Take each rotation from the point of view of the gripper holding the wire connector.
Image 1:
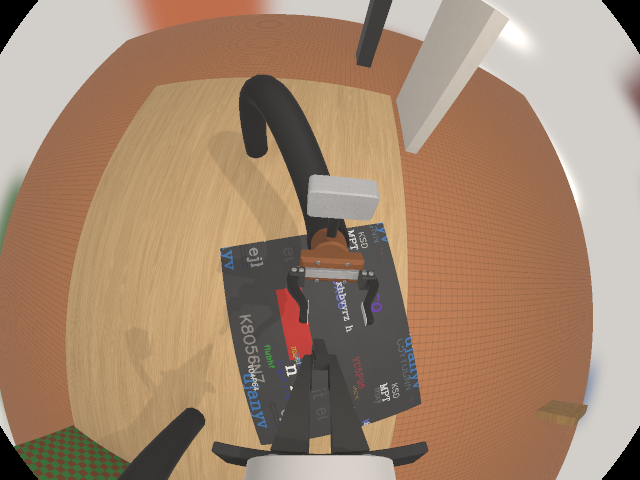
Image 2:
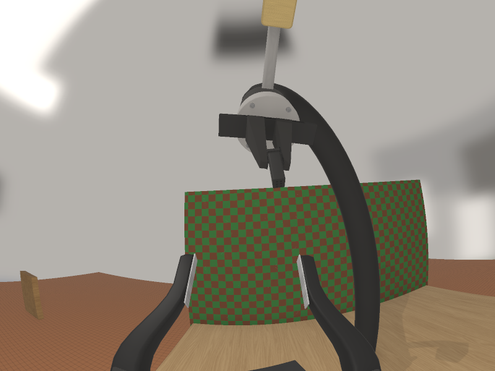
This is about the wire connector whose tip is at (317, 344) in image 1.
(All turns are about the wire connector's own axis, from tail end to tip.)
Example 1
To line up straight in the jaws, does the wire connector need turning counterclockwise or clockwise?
Counterclockwise
